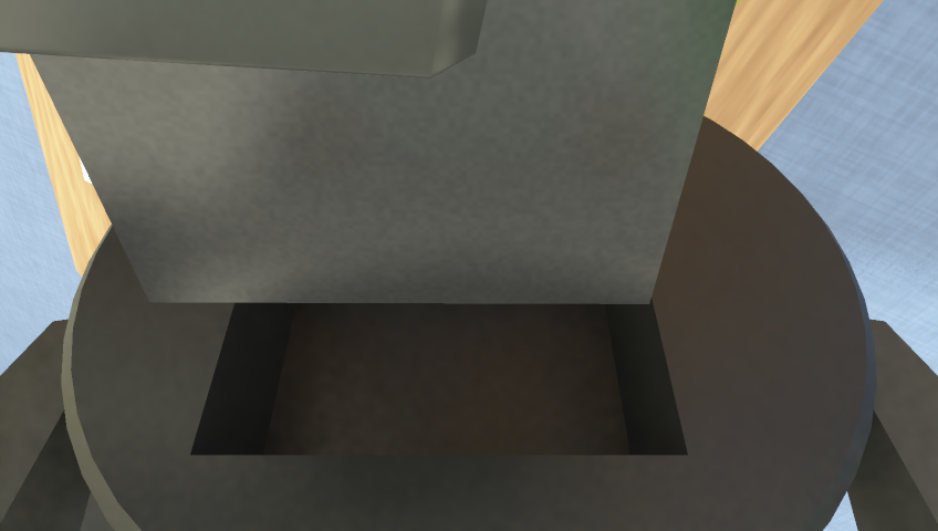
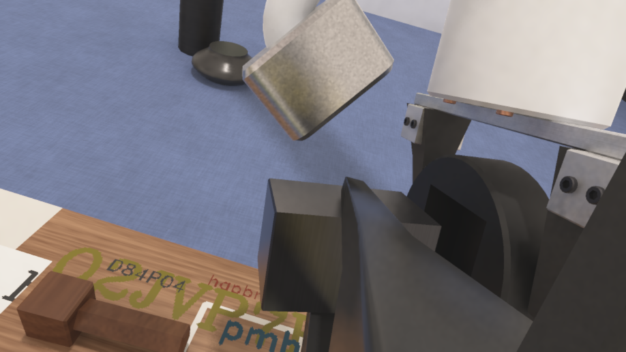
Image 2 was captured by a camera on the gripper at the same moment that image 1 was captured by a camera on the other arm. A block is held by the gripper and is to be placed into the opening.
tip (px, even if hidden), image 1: (413, 154)
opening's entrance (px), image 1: (444, 273)
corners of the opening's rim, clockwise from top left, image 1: (279, 149), (617, 149), (688, 455), (189, 455)
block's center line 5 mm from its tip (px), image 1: (410, 103)
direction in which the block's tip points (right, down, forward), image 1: [-0.01, 0.69, 0.73]
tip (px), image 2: (410, 249)
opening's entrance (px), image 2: (442, 248)
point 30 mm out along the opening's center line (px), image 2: (368, 243)
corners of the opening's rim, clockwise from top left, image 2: (430, 184), (486, 221), (456, 325), (410, 267)
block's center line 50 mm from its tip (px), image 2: (276, 239)
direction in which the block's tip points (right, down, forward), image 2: [0.97, 0.10, 0.21]
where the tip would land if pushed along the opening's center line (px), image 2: (445, 251)
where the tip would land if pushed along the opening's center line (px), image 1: (421, 273)
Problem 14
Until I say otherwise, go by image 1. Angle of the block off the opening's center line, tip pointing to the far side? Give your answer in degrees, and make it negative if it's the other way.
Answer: 0.5
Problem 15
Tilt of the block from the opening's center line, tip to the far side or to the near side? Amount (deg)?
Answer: far side, 0.5°
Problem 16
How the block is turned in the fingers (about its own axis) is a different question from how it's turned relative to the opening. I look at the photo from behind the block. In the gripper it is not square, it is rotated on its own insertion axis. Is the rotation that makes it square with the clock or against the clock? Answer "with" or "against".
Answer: with
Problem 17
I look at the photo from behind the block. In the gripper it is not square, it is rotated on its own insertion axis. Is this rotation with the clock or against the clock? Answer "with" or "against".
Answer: against
